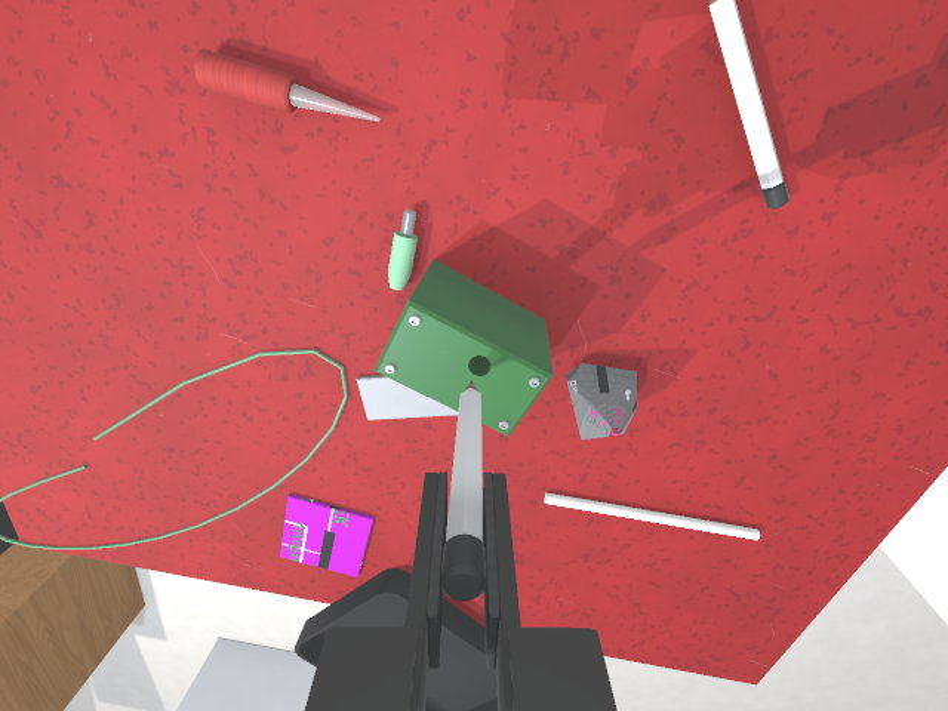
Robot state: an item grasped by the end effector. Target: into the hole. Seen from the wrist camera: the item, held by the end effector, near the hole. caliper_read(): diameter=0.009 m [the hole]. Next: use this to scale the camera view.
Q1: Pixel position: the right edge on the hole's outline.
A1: (491, 367)
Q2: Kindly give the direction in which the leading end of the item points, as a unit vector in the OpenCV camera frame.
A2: [0.01, -0.32, 0.95]
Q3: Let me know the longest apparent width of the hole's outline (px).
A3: 23 px
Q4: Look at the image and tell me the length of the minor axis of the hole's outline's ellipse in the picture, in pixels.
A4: 20 px
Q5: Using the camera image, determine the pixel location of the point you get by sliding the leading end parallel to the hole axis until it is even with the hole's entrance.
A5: (472, 374)
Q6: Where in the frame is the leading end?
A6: (471, 381)
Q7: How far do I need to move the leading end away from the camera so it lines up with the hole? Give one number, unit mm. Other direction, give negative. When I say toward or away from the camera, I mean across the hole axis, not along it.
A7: -4
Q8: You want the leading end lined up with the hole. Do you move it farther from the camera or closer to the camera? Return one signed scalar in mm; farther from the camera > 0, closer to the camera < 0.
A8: -4
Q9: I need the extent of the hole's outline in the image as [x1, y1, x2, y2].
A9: [468, 355, 491, 376]
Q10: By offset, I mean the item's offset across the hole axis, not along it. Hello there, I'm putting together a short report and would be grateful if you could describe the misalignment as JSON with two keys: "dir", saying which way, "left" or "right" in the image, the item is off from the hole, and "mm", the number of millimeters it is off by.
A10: {"dir": "left", "mm": 2}
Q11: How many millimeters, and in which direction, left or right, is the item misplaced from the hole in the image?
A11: 2 mm, left
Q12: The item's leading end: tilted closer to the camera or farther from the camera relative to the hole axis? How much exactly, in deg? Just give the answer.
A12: Farther, 8.9°
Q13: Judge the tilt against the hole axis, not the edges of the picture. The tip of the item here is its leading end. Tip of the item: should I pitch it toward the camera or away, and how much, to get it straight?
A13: Toward, 8.9°
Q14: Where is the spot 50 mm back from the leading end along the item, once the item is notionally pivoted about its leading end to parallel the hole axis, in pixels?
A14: (455, 471)
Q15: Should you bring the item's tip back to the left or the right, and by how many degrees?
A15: The right, 2.9°
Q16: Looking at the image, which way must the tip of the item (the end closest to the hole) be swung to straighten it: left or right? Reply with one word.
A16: right
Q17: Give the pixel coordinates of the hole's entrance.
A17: (479, 366)
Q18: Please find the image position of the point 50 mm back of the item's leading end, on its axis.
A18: (468, 450)
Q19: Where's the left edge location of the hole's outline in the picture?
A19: (468, 364)
